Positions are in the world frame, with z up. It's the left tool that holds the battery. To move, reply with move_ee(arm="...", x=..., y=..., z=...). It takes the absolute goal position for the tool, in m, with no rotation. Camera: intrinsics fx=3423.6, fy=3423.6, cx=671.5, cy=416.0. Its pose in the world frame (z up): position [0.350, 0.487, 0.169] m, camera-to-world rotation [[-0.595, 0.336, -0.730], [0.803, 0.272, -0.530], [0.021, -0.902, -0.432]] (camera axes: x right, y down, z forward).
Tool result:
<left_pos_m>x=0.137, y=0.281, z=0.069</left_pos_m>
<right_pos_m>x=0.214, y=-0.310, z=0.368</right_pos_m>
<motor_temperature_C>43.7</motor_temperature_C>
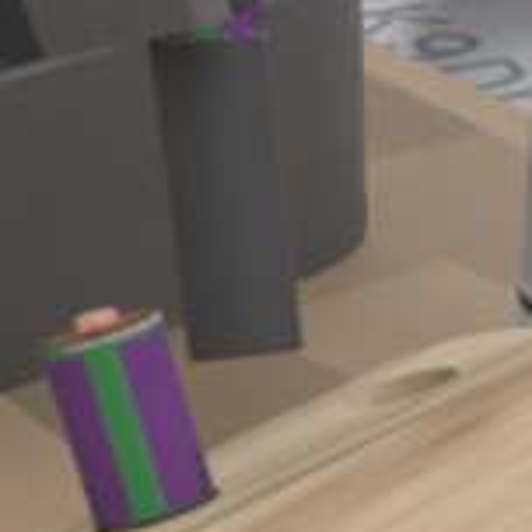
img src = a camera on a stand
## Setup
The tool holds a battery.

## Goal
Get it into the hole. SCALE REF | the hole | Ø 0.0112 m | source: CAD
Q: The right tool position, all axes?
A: x=0.214, y=-0.310, z=0.368
